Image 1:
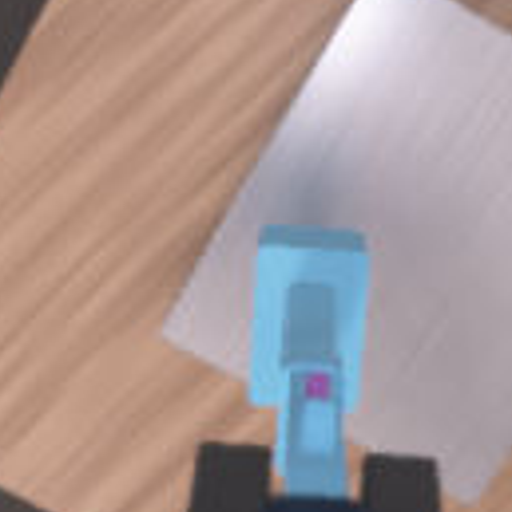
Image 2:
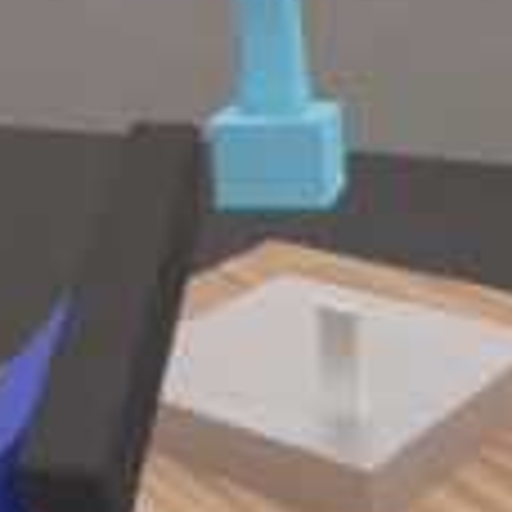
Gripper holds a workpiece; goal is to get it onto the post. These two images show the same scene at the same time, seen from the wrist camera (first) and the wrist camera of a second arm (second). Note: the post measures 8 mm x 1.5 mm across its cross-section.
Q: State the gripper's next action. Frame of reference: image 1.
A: Roll the workpiece 26° clockwise, as seen from its back end. Shift the workpiece 4.5 mm left and 8.9 mm toward the bottom of the picture. Then slide it straight on.
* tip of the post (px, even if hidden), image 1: [274, 330]
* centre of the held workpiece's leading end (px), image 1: [307, 300]
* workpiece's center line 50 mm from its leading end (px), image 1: [310, 429]
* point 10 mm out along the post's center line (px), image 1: [273, 349]
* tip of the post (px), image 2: [337, 306]
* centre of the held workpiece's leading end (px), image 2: [282, 195]
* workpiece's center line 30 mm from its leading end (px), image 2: [267, 20]
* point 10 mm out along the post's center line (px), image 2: [333, 251]
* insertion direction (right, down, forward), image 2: [0.05, 0.92, 0.38]
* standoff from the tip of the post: 18.6 mm
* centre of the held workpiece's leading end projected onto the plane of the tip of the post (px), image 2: [290, 296]
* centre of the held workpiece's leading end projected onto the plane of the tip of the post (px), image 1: [306, 269]
